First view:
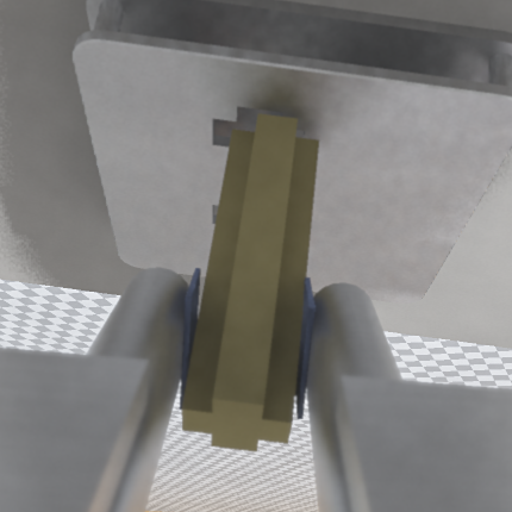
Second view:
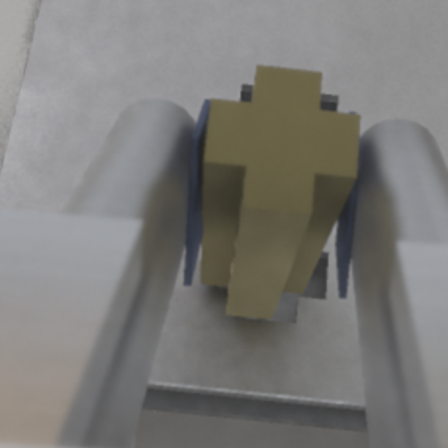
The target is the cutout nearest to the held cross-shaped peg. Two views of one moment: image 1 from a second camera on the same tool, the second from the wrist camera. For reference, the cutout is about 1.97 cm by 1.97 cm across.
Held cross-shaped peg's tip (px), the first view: (274,148)
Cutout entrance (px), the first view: (257,138)
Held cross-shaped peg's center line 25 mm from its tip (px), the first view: (261,239)
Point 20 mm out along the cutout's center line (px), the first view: (245,218)
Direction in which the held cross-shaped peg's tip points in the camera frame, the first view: [0.11, -0.83, 0.54]
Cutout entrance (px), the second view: (274,269)
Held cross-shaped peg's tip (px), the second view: (253,266)
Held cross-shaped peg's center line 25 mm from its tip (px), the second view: (262,229)
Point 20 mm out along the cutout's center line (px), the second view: (285,221)
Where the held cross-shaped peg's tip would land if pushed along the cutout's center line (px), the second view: (252,273)
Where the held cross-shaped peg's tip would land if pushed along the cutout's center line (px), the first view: (275,137)
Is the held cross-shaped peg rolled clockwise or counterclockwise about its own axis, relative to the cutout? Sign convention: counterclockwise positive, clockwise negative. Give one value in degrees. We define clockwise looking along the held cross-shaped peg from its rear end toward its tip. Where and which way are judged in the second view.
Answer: 1
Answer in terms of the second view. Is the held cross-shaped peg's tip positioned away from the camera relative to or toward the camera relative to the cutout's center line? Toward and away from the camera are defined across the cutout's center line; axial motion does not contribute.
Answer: Toward
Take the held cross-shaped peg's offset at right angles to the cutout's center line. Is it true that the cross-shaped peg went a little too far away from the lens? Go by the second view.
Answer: No
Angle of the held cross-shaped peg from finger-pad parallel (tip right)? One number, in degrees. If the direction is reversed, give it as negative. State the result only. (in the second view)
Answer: -3
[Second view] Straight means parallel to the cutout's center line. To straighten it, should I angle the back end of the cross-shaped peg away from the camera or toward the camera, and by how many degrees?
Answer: Away from the camera, 10 degrees
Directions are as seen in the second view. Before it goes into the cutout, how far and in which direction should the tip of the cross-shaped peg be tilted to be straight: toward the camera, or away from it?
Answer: 10° toward the camera
